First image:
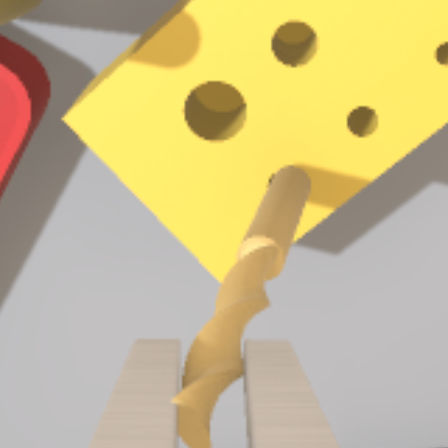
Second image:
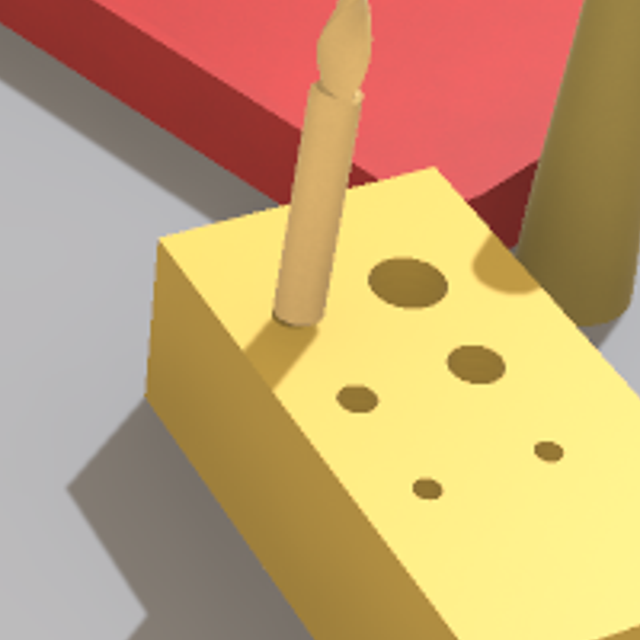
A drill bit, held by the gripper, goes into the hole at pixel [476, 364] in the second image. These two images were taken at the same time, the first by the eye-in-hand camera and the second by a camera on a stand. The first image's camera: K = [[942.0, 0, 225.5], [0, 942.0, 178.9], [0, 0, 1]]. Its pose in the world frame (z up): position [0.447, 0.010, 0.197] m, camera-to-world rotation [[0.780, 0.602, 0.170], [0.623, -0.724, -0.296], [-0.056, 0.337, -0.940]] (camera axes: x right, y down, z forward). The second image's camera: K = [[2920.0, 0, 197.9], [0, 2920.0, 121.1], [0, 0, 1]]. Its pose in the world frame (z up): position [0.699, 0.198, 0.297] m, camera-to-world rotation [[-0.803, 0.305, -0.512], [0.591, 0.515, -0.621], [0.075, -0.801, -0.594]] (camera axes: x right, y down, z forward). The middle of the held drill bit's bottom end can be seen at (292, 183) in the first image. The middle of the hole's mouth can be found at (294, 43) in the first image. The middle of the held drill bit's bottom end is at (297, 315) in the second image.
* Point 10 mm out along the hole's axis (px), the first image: (295, 55)
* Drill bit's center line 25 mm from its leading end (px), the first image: (271, 232)
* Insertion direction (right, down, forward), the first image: [0.06, -0.34, 0.94]
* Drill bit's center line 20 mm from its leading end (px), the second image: (318, 193)
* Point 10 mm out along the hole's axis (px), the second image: (485, 309)
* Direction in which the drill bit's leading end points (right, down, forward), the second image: [-0.13, 0.87, 0.48]
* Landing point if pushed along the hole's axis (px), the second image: (296, 323)
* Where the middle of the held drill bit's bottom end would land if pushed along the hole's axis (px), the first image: (292, 180)

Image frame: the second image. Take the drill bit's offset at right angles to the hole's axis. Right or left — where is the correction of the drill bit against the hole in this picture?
Right

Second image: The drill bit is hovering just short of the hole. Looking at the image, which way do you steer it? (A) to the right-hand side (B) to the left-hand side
A

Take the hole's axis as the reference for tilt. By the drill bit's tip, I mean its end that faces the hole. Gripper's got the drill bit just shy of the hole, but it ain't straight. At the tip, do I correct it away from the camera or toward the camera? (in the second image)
Away

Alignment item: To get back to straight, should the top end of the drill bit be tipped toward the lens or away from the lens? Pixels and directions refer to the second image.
The top end should be tipped 8.1° toward the lens.

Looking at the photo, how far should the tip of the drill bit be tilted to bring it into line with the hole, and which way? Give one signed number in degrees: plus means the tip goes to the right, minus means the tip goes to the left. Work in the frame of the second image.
2.0°

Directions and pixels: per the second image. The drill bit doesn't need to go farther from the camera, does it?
No, it doesn't.

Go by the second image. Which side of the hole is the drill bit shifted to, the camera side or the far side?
The far side, 3 mm.

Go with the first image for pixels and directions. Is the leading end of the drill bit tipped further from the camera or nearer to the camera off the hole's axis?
Further
